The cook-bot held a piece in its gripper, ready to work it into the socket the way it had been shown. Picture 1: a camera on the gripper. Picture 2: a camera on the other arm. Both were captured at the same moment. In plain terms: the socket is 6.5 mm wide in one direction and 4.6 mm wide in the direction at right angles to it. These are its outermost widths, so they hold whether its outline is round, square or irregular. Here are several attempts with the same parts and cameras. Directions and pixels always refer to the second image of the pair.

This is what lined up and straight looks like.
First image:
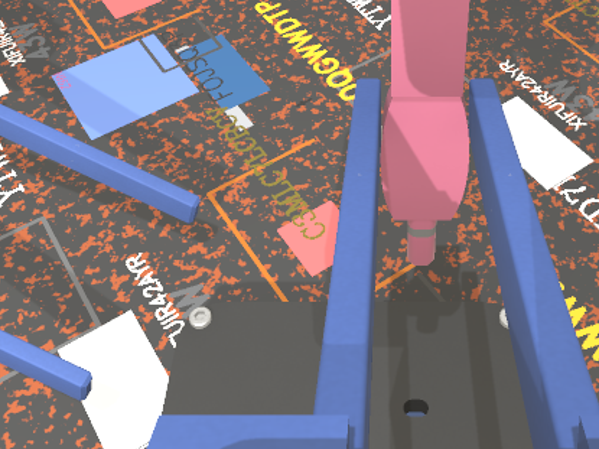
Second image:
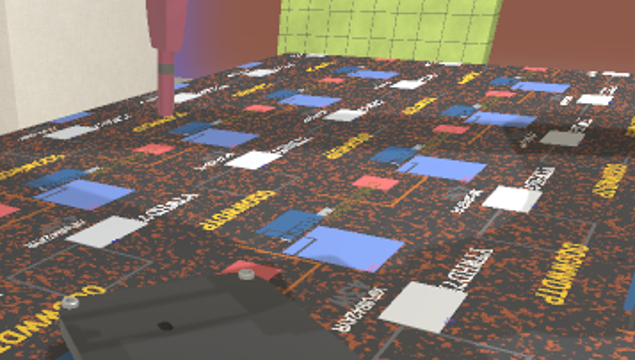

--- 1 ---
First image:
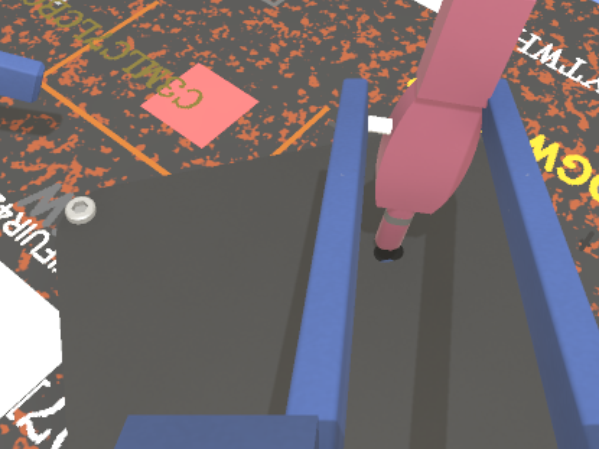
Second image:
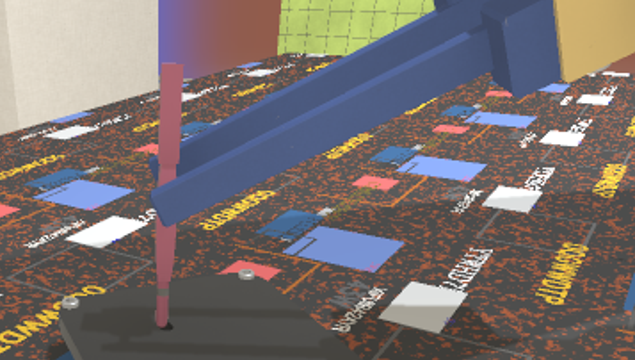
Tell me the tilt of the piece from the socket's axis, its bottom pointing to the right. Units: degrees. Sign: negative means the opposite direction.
-2

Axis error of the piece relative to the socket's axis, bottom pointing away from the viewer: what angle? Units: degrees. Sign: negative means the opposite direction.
-7

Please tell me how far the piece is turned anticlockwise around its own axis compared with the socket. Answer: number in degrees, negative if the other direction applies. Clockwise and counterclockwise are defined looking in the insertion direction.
-19

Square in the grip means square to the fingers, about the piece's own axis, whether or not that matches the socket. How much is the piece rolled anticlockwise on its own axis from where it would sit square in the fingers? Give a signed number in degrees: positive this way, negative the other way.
-1

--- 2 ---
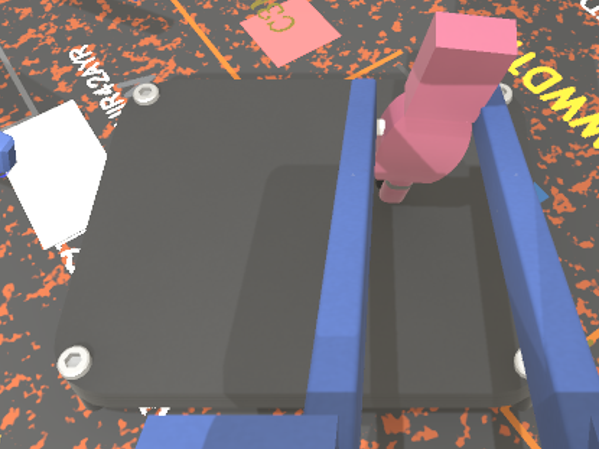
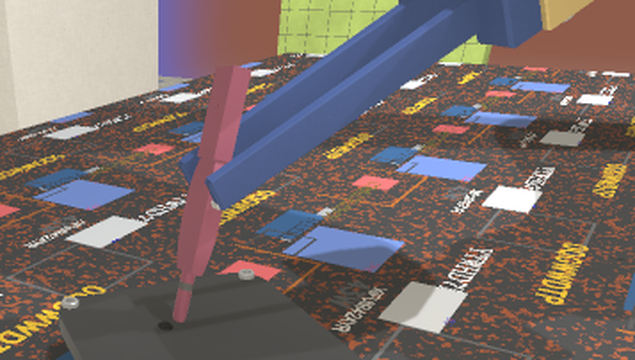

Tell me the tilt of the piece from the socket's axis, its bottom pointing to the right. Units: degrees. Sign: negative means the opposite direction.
-12

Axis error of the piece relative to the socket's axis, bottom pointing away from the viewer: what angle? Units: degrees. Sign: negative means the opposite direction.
-15

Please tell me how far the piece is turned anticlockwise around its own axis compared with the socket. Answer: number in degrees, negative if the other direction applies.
0

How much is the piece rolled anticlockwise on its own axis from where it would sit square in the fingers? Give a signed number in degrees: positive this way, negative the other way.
-1

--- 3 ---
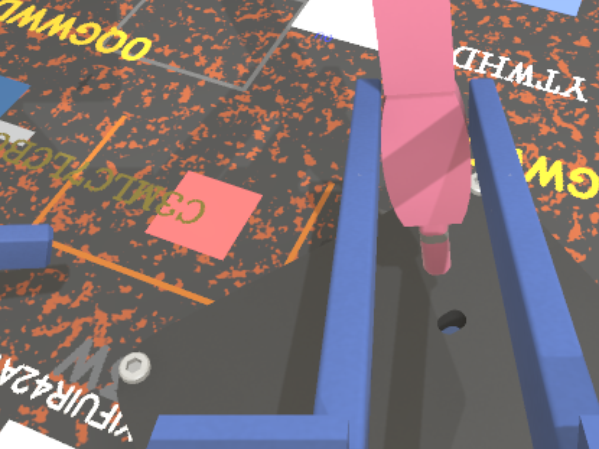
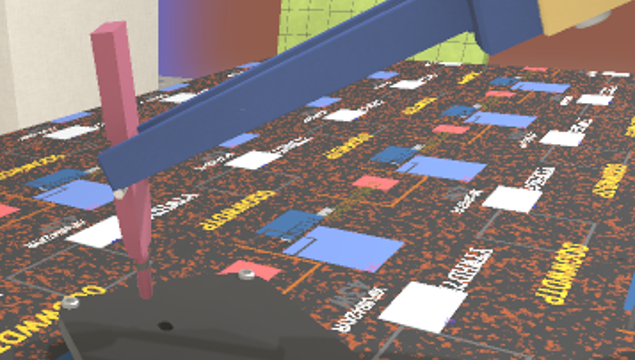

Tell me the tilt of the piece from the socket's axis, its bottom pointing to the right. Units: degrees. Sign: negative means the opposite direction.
6

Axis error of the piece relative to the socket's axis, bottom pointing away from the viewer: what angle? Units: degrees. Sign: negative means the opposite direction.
5

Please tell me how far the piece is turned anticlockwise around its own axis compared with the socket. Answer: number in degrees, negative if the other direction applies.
-33

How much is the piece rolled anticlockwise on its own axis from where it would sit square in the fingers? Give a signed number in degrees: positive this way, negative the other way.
0

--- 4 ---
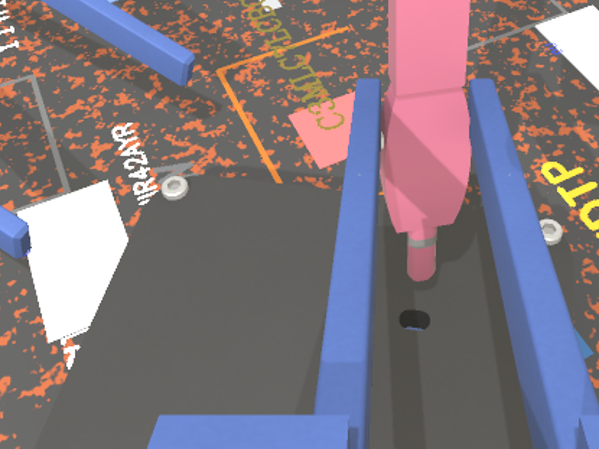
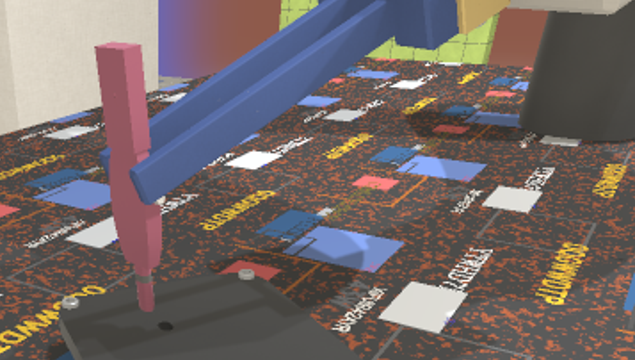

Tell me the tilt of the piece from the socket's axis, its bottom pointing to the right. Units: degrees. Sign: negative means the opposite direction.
5

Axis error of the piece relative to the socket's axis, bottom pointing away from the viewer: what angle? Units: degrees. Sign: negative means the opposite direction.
2

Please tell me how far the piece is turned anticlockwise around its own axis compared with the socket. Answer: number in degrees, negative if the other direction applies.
21

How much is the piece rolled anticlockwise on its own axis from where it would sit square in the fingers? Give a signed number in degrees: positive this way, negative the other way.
13
